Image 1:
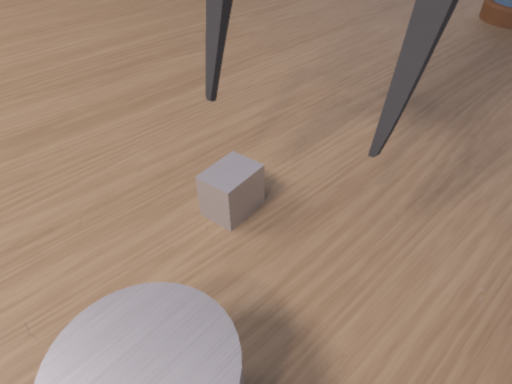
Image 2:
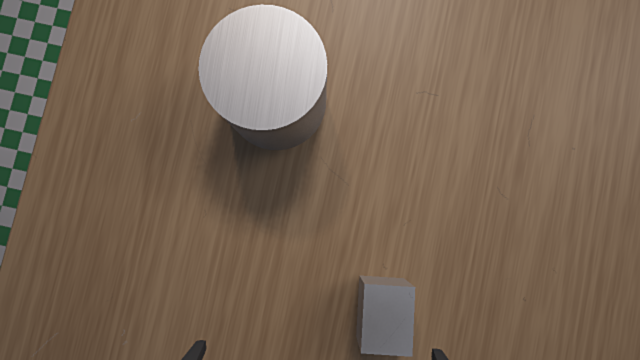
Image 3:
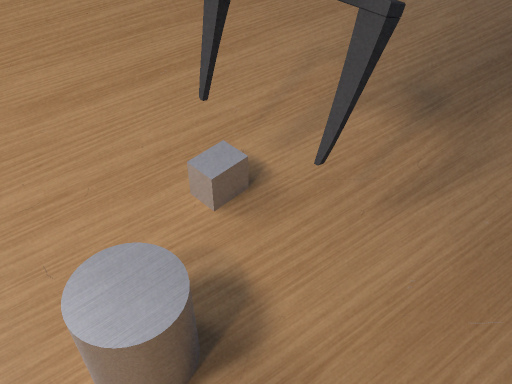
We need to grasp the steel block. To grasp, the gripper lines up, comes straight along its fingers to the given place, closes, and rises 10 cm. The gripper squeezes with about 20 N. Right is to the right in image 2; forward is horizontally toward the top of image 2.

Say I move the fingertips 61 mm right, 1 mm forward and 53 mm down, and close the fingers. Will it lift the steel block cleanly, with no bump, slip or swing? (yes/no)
no

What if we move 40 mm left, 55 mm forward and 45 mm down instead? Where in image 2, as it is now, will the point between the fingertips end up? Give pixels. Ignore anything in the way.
(231, 194)

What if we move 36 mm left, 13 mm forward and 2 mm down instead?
(214, 309)

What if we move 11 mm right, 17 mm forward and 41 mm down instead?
(344, 279)

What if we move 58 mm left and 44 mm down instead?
(189, 317)
